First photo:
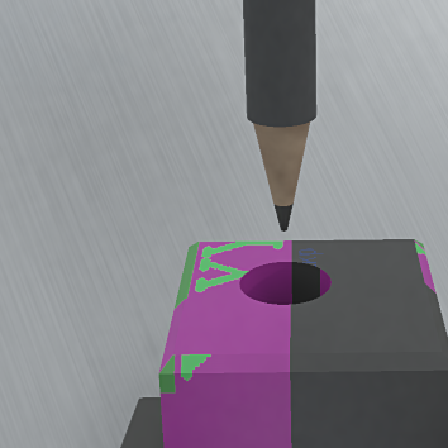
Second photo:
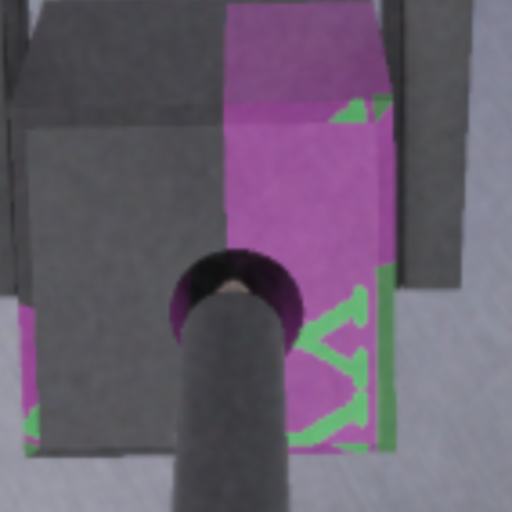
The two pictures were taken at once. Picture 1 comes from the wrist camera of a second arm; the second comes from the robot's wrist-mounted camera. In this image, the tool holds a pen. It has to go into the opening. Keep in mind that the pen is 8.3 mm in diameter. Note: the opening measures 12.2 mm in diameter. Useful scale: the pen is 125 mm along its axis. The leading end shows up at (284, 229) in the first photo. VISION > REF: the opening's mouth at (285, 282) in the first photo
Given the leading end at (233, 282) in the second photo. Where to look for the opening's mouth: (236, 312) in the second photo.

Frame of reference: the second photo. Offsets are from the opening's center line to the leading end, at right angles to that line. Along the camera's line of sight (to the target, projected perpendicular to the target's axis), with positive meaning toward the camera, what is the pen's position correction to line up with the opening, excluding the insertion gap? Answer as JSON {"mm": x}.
{"mm": -6.4}

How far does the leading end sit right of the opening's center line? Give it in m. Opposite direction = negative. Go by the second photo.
-0.0003
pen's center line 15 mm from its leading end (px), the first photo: (281, 113)
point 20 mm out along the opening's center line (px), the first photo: (282, 139)
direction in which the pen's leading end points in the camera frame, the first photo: [0.01, 0.94, 0.34]
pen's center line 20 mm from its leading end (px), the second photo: (232, 360)
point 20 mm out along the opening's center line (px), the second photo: (236, 390)
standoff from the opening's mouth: 0.0105 m
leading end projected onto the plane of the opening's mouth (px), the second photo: (233, 245)
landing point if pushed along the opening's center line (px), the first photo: (285, 306)
